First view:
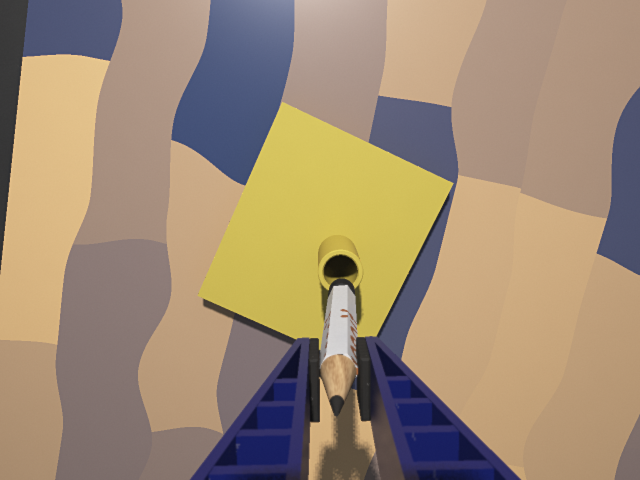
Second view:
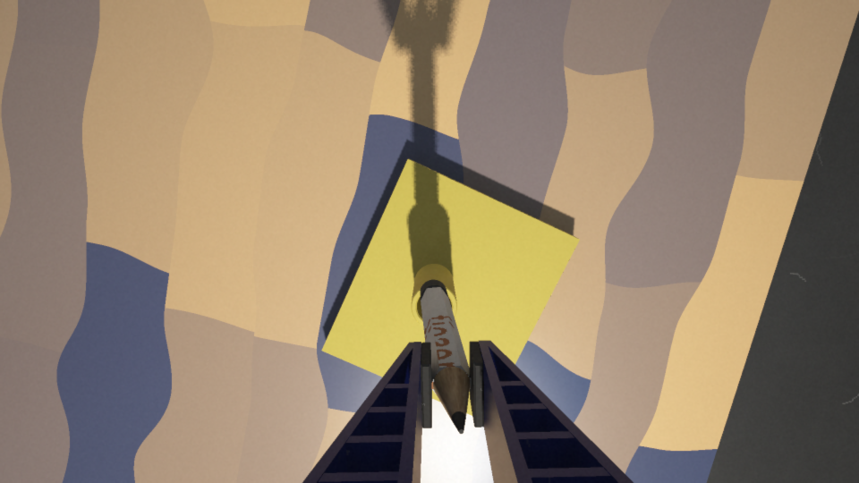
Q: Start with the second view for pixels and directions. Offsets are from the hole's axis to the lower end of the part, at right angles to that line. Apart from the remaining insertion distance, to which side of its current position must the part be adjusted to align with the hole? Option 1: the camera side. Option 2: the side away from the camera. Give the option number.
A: 2

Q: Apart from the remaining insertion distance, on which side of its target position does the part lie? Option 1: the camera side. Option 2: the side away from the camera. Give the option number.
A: 1

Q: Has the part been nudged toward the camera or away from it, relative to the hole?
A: Toward it

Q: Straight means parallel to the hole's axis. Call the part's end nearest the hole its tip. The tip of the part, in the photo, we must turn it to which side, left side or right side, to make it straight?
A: right

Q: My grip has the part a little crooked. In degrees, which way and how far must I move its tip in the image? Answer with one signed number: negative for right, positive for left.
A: -3°
